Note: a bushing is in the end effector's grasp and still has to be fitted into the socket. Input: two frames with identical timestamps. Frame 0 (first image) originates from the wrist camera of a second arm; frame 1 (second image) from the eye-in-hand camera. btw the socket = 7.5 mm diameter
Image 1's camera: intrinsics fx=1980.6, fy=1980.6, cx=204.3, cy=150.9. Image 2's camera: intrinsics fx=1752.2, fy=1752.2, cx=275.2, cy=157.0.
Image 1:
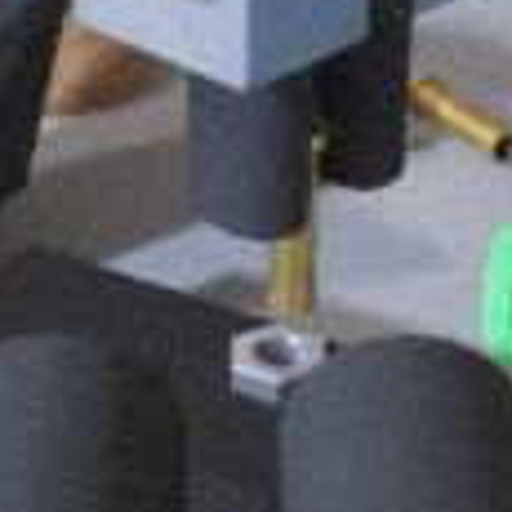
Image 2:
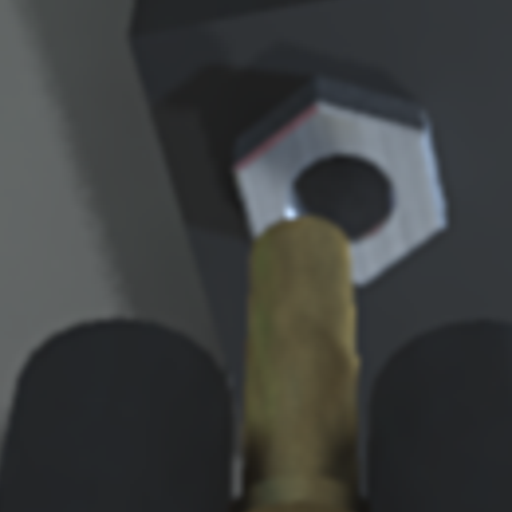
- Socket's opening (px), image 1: (278, 351)
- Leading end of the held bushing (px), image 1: (291, 303)
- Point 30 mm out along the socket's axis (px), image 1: (283, 170)
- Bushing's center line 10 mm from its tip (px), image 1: (293, 243)
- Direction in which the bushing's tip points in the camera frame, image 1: [-0.01, 0.89, 0.46]
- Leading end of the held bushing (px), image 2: (301, 257)
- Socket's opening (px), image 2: (340, 200)
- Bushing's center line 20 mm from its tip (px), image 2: (300, 452)
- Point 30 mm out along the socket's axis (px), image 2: (349, 486)
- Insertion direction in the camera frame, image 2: [0.01, -0.53, 0.85]
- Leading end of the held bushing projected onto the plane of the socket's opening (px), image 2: (301, 201)
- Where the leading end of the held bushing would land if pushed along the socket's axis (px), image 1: (290, 343)

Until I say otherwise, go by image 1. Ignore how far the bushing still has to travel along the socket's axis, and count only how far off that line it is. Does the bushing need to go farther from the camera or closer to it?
Closer to the camera, by 2.2 mm.

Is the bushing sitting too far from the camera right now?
Yes

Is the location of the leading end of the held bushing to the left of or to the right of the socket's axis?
Right

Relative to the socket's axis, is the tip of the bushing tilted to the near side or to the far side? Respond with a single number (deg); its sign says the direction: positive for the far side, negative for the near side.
0
